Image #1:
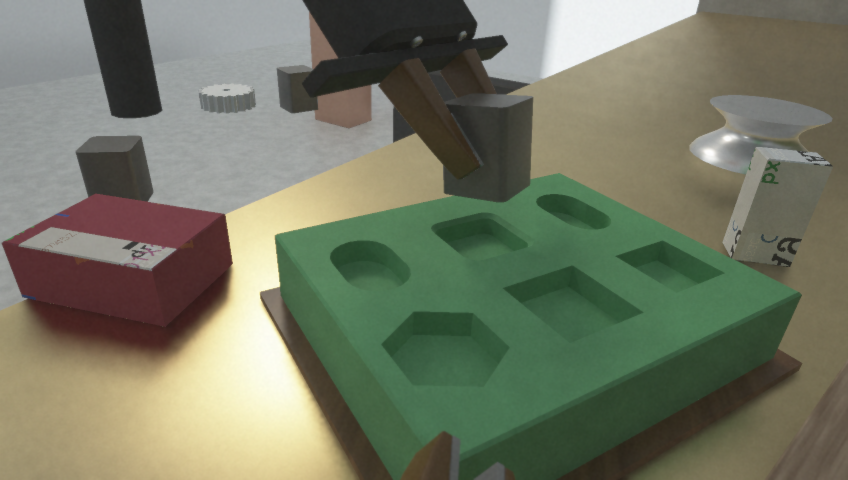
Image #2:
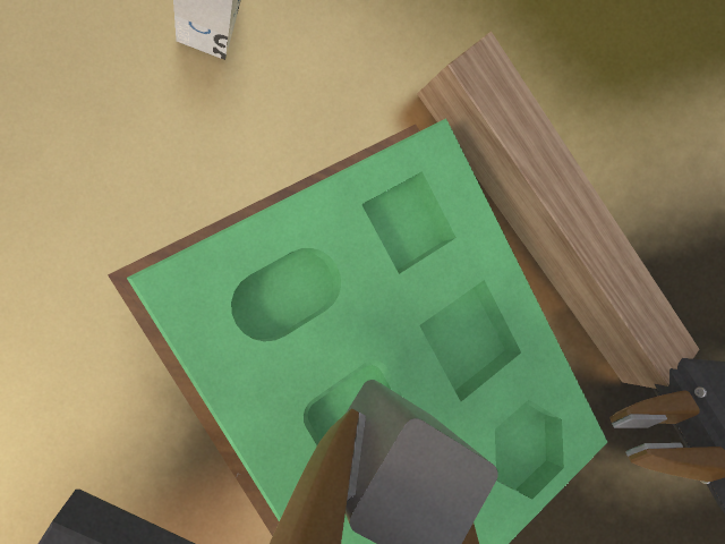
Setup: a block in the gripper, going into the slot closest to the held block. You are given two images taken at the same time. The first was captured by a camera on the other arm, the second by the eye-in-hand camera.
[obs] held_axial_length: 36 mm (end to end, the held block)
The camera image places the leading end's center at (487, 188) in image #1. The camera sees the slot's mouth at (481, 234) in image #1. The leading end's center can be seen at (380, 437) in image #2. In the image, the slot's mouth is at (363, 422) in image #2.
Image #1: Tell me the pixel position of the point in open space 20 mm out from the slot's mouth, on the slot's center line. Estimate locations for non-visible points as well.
(486, 191)
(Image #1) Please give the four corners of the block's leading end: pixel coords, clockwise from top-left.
(440, 193), (473, 175), (532, 183), (504, 203)
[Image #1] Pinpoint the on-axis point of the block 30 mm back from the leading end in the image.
(487, 115)
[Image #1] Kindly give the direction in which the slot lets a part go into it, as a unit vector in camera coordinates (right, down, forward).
[-0.04, 0.87, 0.48]
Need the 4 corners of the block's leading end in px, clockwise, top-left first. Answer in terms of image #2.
(368, 375), (438, 419), (392, 499), (318, 457)
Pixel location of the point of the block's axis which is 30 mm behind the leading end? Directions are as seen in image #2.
(417, 484)
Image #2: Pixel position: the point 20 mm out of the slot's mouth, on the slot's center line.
(386, 438)
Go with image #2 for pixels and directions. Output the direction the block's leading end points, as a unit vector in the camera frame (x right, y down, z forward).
[-0.26, -0.01, 0.97]
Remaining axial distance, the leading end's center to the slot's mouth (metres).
0.0205 m
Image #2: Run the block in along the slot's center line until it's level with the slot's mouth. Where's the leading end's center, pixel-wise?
(357, 421)
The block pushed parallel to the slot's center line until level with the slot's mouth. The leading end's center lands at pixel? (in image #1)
(482, 232)
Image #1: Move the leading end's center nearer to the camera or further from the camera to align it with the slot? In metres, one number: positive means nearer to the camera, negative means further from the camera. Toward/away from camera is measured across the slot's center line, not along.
0.0022
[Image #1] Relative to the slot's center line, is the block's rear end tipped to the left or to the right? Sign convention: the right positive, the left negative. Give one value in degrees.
-5.3
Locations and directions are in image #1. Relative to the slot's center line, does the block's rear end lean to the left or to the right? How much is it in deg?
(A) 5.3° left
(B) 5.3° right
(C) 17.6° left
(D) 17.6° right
A
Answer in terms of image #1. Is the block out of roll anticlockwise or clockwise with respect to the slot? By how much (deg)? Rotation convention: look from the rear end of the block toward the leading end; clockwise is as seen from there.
Anticlockwise, 26.9°
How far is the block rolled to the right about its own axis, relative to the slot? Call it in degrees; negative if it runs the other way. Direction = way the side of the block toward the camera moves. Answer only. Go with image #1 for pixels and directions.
26.9
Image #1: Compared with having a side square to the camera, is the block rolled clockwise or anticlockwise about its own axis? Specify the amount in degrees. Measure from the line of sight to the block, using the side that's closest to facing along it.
Clockwise, 26.4°
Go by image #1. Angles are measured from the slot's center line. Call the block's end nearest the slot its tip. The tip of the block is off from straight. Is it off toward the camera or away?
toward
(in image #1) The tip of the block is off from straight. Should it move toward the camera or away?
away
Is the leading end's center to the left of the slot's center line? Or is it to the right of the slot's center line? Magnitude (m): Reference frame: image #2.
Left, 0.0021 m
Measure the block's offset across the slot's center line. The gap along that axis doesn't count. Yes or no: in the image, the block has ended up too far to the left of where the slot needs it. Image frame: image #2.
Yes
